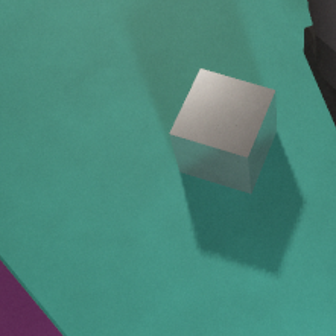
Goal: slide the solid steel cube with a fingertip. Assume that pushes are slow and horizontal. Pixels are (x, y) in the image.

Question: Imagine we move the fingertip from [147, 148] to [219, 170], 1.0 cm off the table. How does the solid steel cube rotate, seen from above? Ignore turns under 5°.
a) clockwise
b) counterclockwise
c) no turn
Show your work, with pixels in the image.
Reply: In the image, it goes mostly right.
The center of mass is at [226, 132]. Projected to the push's height, it's at [228, 144].
The push's line passes below the center of mass.
Pushing right, below the center of mass, turns it counterclockwise.
Answer: b
